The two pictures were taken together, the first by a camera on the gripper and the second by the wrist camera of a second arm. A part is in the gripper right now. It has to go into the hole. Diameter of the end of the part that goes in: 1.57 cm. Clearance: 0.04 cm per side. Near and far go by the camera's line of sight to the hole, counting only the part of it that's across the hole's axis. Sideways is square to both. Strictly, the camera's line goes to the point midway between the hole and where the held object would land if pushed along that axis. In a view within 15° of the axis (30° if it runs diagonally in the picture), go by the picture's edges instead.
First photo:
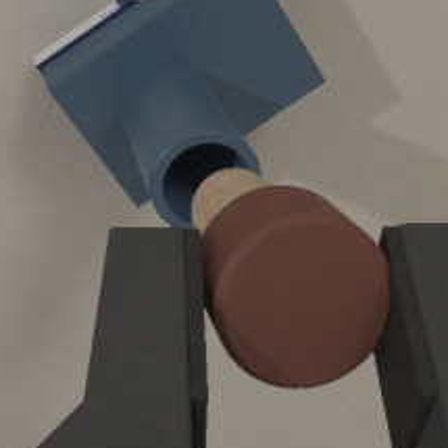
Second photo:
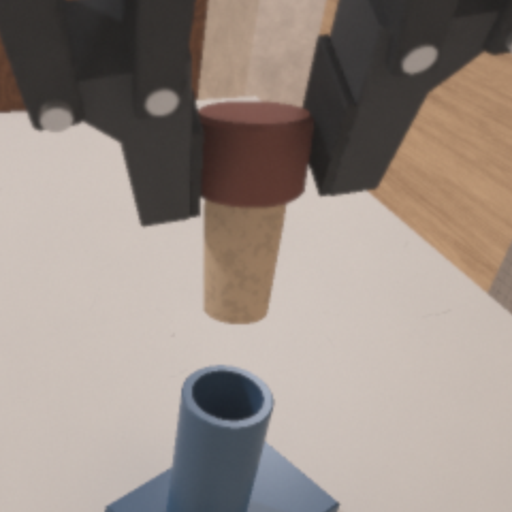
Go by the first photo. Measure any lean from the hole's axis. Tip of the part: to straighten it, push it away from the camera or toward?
Toward
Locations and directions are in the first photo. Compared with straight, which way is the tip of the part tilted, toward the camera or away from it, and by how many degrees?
Away from the camera, 9.1°
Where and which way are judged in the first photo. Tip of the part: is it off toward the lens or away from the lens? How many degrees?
Away from the lens, 9.1°
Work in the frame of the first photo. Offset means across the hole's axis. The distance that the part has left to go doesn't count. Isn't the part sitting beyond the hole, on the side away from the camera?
No
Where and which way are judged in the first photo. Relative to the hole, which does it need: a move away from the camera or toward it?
away
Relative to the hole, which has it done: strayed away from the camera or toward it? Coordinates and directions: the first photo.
toward
